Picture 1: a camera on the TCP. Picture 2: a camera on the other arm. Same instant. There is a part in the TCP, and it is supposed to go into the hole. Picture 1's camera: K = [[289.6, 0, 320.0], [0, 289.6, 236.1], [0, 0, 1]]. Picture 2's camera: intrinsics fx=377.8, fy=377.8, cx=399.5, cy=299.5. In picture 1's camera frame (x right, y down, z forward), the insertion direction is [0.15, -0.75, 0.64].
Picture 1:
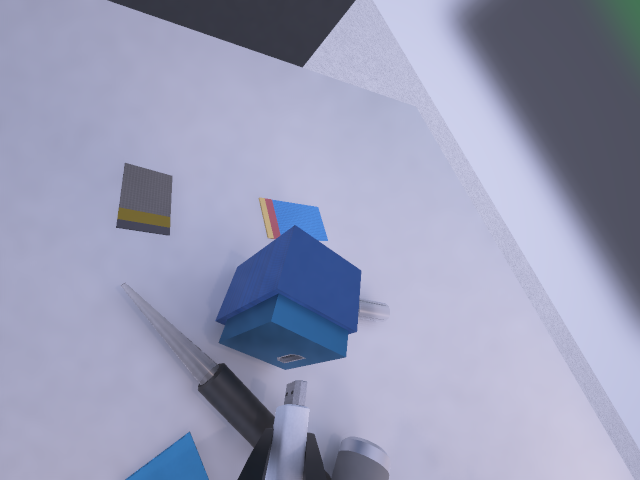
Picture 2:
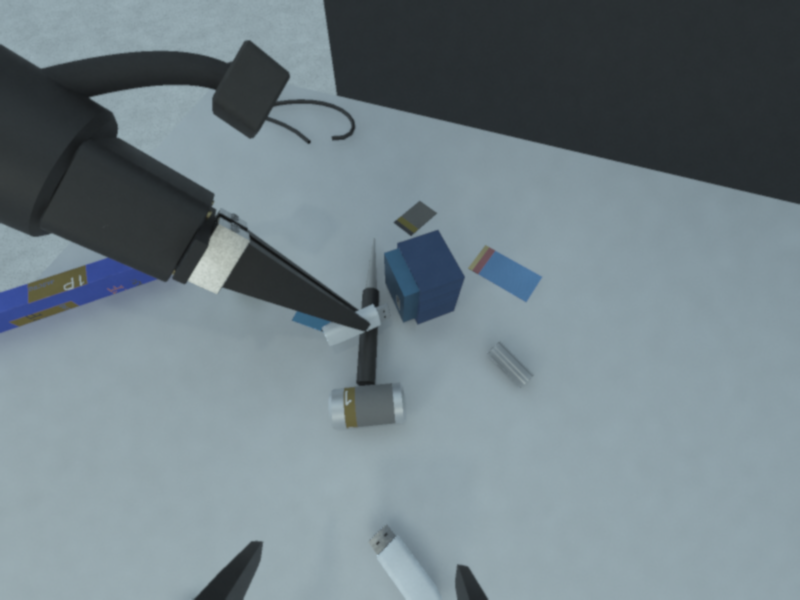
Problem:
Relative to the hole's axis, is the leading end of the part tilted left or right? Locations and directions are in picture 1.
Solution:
left

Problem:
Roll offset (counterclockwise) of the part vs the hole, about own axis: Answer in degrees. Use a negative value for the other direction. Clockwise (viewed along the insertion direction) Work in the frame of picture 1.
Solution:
14.8

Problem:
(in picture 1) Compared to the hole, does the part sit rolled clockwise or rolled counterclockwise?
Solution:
counterclockwise

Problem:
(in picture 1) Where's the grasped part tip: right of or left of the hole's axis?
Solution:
right

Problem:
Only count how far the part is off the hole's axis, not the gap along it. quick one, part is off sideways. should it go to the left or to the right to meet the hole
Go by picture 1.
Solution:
to the left

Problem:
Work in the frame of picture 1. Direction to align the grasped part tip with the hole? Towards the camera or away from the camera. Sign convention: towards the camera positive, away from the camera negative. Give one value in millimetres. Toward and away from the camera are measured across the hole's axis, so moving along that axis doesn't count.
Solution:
0
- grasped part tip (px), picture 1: (295, 383)
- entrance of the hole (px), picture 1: (289, 358)
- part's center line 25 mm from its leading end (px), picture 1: (286, 456)
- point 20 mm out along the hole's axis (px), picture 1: (278, 409)
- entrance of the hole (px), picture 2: (398, 301)
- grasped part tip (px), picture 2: (388, 309)
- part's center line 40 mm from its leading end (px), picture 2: (336, 332)
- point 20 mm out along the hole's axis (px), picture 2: (372, 311)
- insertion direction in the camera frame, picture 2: [0.92, -0.33, 0.19]
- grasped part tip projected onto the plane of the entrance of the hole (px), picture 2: (400, 305)
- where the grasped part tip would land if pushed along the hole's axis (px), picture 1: (300, 360)
